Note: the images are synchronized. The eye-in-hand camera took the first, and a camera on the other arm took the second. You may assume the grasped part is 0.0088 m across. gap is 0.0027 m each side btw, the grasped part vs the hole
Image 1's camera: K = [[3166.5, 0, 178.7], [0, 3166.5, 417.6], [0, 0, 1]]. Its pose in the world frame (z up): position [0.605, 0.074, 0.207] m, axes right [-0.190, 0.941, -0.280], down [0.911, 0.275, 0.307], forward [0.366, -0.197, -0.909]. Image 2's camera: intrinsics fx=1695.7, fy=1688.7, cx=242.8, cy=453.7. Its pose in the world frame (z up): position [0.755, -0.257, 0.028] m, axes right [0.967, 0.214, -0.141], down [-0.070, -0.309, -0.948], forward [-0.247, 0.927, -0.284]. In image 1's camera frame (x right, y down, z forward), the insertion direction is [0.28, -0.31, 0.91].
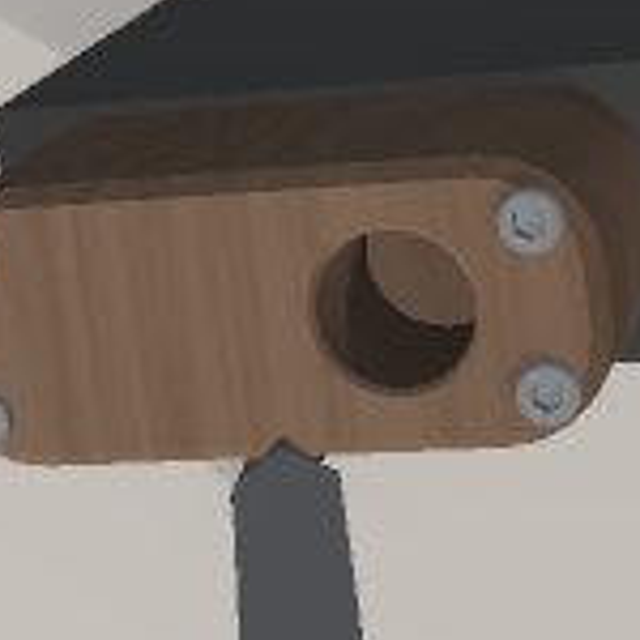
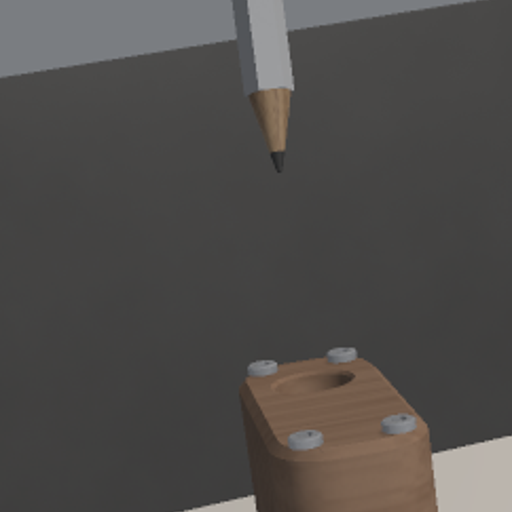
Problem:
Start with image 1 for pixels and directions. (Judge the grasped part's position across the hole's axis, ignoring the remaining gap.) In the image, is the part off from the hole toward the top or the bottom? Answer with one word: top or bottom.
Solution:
top
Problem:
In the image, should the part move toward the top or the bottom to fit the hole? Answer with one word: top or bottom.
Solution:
bottom
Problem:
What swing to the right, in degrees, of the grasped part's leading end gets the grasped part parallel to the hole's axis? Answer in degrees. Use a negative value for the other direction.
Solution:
16
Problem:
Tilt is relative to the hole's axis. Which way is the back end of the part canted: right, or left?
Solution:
It's canted right.
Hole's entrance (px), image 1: (394, 311)
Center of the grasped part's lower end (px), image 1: (283, 442)
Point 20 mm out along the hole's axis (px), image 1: (339, 380)
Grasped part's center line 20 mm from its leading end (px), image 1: (292, 537)
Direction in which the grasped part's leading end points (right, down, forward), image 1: [0.00, -0.32, 0.95]
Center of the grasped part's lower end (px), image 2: (279, 172)
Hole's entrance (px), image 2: (312, 381)
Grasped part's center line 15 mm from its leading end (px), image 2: (268, 87)
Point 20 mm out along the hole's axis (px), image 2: (298, 273)
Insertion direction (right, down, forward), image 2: [0.14, 0.95, 0.28]
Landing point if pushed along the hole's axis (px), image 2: (308, 381)
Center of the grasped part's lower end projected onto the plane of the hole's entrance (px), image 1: (395, 302)
